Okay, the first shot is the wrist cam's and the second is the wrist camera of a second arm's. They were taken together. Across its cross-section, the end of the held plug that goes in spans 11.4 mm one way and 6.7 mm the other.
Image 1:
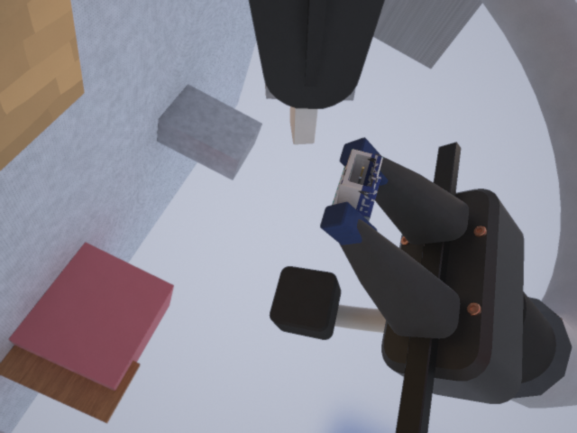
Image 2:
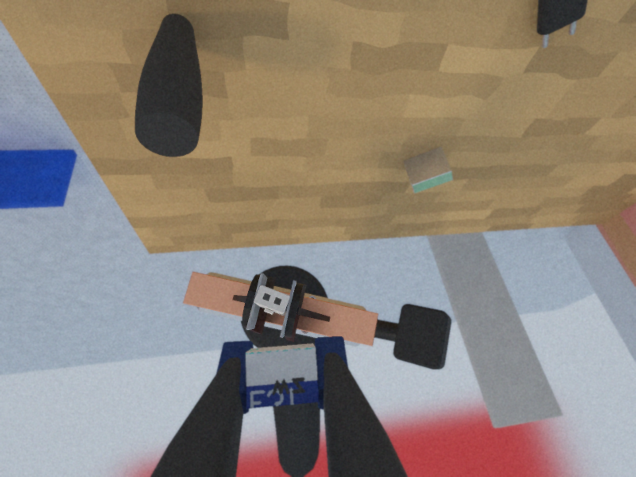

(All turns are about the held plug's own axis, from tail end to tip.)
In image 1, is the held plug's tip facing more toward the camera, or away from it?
away
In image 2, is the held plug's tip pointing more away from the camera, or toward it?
toward
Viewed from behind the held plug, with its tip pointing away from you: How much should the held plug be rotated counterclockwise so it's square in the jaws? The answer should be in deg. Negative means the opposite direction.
-7
